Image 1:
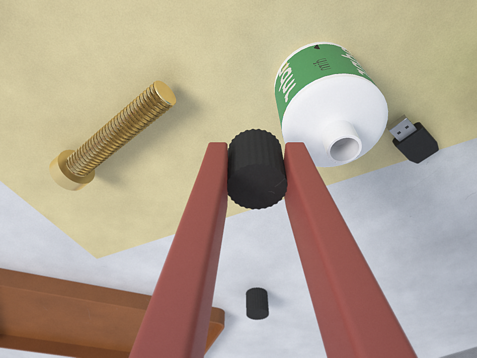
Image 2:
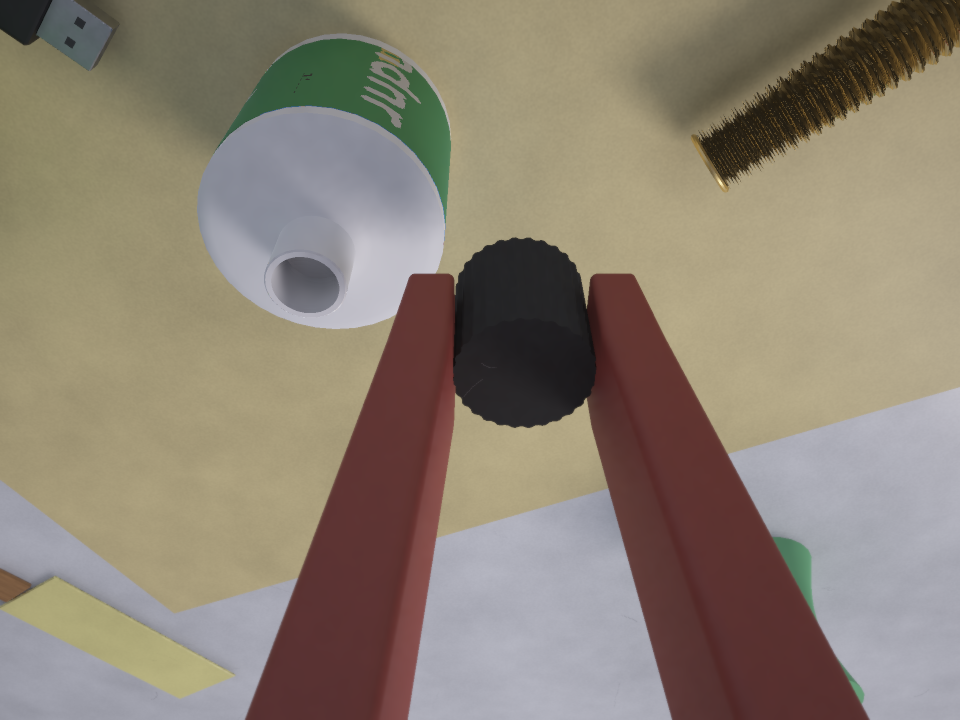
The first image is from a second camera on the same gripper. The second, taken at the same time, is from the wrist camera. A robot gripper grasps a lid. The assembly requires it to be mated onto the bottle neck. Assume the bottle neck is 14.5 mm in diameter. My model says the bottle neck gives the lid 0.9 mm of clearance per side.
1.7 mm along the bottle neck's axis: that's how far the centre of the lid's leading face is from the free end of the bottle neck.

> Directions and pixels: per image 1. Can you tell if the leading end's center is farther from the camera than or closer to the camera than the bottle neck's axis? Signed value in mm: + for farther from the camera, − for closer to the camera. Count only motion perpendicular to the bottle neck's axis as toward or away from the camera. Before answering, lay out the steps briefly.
Image 1: leading end at (254, 151), bottle neck at (344, 149)
Image 2: leading end at (518, 292), bottle neck at (305, 285)
Let g be the gap along the axis, d the offset away from image 1's camera, and s the offset to the right in image 1
s ≈ -35.4 mm
In image 1 it looks -13.5 mm out along the axis: 0.63 g + 0.76 d + 0.16 s = -13.5
In image 2 it looks -10.3 mm out along the axis: 0.59 g - 0.61 d + 0.53 s = -10.3
Solving: g = 2.0 mm, d = -12.0 mm
Answer: -12.0
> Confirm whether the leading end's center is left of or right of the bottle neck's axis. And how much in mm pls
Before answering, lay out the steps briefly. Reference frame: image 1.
Leading end at (254, 151), bottle neck at (344, 149)
Gap along the axis ≈ 1.7 mm
Pushed straight on, it lands at (254, 149)
Its miss has a component of 87.2 px left
Scale that way ≈ 2.46 px/mm
Offset = 87.2 / 2.46 = 35.4 mm
Answer: Left, 35.4 mm
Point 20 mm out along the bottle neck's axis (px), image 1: (358, 181)
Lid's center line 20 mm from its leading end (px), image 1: (256, 183)
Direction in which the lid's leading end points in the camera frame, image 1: [0.00, -0.65, 0.76]
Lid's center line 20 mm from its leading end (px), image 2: (523, 366)
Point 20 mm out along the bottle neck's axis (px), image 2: (282, 358)
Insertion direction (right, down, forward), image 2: [0.00, -0.64, 0.77]
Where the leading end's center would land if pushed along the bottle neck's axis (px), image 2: (518, 286)
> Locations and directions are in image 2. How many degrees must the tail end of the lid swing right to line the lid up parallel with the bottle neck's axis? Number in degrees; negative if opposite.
0
